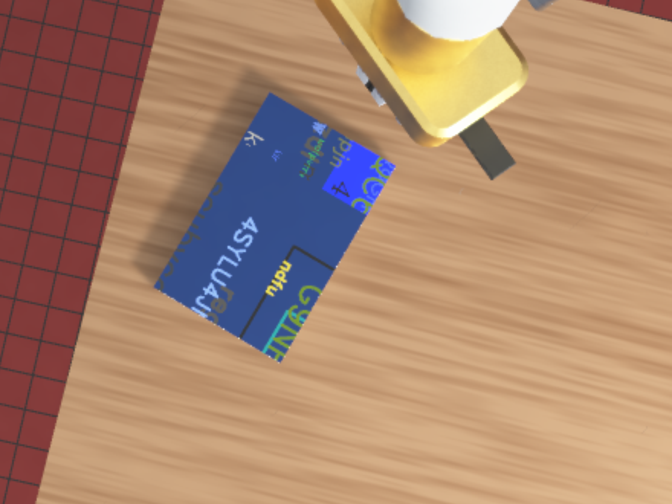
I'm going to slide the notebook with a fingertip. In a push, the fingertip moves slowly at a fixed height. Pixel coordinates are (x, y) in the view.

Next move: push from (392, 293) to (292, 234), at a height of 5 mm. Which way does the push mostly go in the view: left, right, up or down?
left

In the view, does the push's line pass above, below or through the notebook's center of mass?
Through it

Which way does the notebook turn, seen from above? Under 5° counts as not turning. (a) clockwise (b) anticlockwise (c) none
c
